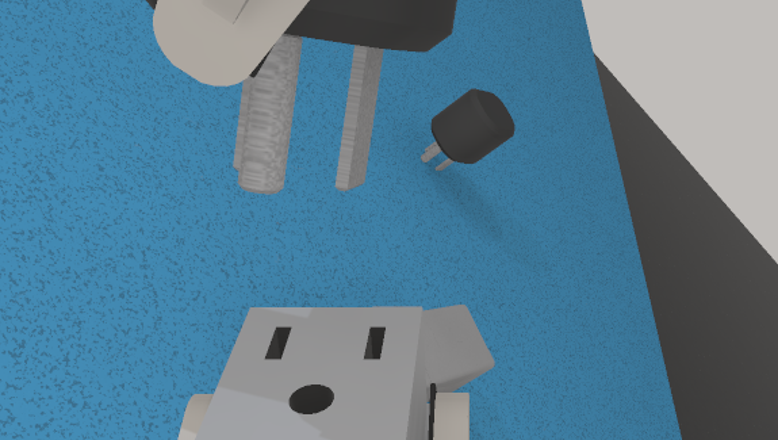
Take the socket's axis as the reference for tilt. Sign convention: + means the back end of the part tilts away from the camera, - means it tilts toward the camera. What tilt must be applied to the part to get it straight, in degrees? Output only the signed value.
-15
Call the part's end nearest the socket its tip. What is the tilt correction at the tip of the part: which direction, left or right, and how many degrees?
Right, 14°
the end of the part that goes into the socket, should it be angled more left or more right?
right
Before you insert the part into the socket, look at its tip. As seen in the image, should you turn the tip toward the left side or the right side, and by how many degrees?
The right side, 14 degrees
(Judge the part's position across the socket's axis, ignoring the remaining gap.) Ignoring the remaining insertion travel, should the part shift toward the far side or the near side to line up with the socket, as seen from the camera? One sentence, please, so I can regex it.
It should shift toward the near side.
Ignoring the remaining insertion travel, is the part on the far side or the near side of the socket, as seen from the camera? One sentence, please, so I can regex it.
It is on the far side.
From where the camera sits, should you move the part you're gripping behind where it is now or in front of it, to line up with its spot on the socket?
In front
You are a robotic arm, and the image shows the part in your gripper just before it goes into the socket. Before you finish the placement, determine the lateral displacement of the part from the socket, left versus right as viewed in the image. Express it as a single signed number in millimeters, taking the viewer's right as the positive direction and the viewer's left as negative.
-1.8 mm
